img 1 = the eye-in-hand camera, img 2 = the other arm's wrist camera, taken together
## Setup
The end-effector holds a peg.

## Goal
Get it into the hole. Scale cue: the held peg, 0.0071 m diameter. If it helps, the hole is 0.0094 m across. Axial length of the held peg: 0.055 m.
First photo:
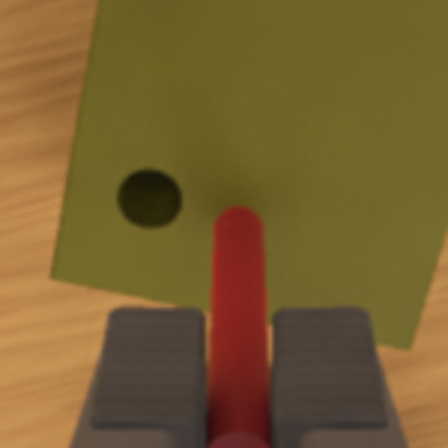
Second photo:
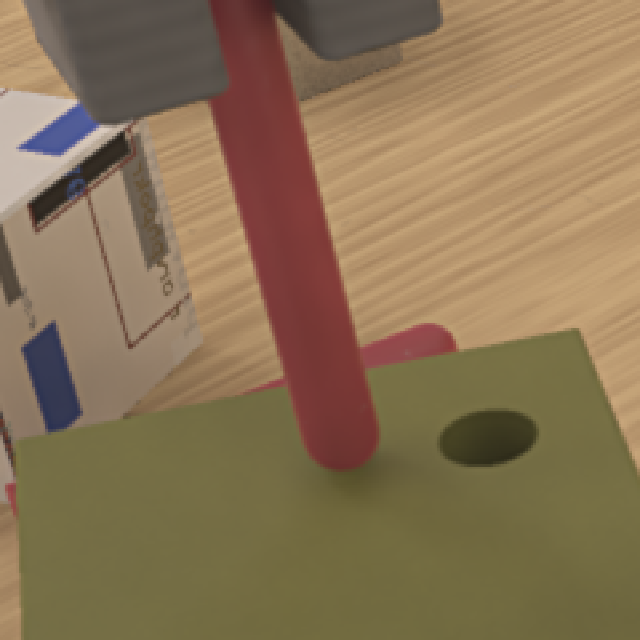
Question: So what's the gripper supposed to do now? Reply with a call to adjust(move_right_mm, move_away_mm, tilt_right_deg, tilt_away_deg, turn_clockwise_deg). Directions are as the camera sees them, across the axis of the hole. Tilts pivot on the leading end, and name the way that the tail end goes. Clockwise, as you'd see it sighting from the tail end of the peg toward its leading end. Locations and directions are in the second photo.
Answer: adjust(13.0, 0.4, 2, -1, 0)
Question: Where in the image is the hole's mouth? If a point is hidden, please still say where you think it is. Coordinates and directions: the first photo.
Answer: (149, 199)
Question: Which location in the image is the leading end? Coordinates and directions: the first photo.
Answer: (238, 220)
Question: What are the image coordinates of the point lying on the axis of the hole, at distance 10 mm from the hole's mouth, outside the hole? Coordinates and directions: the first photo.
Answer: (142, 229)
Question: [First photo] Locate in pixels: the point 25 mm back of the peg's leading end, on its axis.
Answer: (238, 311)
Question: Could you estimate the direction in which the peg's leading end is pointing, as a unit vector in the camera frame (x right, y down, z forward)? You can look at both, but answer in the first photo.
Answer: [0.00, -0.39, 0.92]
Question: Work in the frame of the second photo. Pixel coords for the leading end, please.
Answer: (348, 463)
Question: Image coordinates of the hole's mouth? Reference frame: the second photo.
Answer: (488, 437)
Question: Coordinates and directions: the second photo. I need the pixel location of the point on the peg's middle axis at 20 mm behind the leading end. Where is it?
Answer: (300, 279)
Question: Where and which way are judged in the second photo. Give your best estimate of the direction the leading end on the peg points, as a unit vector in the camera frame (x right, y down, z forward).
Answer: [0.07, 0.81, 0.59]
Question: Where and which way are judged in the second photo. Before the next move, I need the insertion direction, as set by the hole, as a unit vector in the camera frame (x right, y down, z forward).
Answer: [0.03, 0.80, 0.60]
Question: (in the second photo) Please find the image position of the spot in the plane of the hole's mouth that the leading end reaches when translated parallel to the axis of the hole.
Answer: (349, 465)
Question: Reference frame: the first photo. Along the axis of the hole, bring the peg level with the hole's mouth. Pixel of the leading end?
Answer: (238, 219)
